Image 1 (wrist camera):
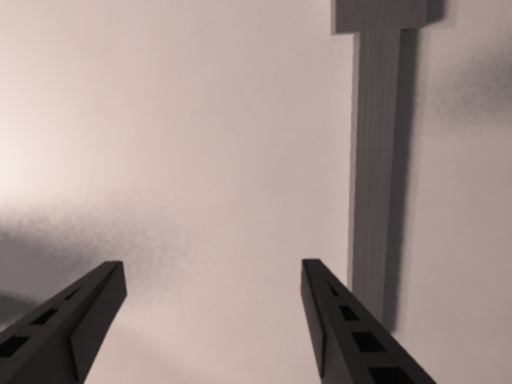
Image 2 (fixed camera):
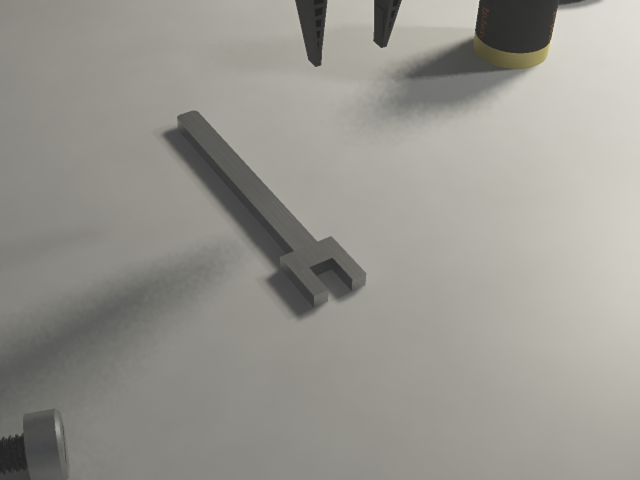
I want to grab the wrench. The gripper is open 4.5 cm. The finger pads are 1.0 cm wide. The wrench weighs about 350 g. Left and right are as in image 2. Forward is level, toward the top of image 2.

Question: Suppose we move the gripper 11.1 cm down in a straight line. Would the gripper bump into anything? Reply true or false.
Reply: true
